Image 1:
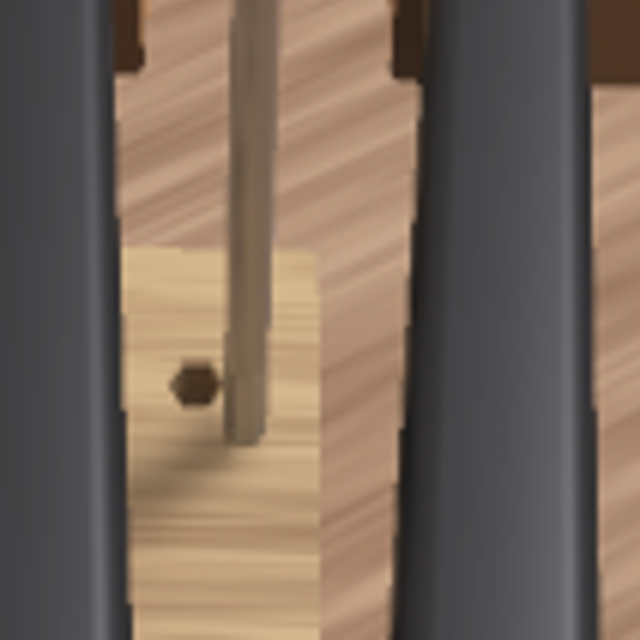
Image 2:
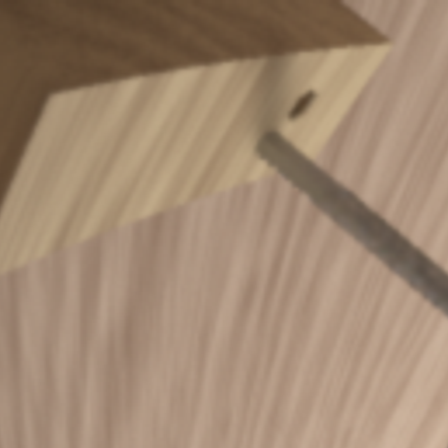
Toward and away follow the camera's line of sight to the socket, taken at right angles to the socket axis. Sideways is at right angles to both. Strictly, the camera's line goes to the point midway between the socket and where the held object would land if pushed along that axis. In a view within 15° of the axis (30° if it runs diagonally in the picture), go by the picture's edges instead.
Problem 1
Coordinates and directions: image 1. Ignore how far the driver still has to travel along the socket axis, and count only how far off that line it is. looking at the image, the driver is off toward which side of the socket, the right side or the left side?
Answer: the right side

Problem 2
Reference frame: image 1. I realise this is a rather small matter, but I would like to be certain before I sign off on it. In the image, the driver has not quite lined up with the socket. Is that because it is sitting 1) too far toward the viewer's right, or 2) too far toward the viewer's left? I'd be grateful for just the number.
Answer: 1

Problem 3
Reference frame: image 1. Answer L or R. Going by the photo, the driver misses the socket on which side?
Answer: R

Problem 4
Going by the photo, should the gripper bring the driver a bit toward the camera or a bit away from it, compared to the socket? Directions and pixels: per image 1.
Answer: A bit away from the camera, 4 mm.

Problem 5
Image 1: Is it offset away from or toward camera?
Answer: Toward

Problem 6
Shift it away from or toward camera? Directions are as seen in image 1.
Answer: Away
